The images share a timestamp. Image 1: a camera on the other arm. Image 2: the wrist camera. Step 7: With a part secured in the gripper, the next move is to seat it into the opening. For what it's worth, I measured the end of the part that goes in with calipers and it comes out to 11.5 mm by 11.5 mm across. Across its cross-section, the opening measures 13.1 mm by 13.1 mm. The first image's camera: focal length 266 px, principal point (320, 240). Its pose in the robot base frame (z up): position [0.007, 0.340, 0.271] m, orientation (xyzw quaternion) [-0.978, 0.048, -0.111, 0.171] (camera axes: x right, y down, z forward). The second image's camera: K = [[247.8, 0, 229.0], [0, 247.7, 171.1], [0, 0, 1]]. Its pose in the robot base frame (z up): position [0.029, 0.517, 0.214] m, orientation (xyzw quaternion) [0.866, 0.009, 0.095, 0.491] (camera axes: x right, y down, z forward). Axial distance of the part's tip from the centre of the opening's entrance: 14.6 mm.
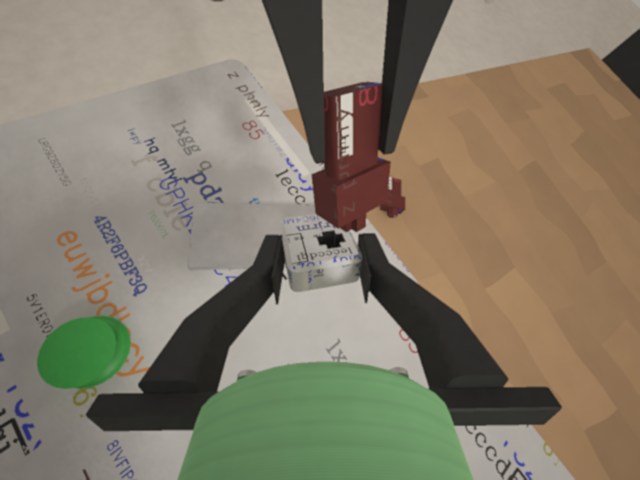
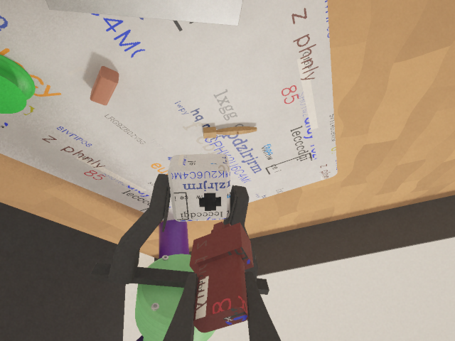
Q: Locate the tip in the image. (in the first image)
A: (351, 224)

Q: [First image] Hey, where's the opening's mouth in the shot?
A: (331, 239)

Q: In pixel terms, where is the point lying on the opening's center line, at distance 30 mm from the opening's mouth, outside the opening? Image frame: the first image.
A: (333, 183)

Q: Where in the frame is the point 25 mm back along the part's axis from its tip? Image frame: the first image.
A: (351, 169)

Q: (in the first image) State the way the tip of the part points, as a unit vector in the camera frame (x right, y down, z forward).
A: [0.08, 0.77, 0.63]

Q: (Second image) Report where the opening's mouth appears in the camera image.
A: (210, 202)

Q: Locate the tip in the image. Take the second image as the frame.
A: (222, 229)

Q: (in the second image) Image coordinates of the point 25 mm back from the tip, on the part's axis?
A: (221, 264)

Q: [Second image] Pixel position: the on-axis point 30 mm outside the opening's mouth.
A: (211, 238)

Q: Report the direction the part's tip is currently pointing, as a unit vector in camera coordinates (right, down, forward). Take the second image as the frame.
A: [-0.01, -0.45, 0.89]

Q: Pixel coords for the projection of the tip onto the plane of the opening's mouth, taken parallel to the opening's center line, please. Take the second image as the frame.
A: (220, 213)

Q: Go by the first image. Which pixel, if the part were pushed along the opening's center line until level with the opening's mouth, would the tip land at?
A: (349, 249)

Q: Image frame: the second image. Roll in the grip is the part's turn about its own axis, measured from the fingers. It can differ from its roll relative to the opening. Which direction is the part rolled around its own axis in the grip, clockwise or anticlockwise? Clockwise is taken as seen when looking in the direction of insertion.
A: anticlockwise

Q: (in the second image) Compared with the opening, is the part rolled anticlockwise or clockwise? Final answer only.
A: anticlockwise

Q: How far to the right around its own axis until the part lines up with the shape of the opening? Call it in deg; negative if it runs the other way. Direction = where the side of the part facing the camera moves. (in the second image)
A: 25

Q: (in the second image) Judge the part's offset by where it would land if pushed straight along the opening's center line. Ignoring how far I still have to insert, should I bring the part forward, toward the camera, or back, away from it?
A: I should bring it forward.

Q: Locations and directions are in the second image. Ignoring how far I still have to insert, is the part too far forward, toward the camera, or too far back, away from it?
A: It's too far back.

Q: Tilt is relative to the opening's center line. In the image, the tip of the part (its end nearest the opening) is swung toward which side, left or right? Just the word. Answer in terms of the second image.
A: right

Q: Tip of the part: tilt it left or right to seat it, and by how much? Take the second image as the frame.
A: Left by 4°

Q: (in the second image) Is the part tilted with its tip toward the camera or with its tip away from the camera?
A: It's tilted 3° with its tip away from the camera.

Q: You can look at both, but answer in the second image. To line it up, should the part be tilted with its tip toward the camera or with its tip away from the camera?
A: Tilt it 3° with its tip toward the camera.
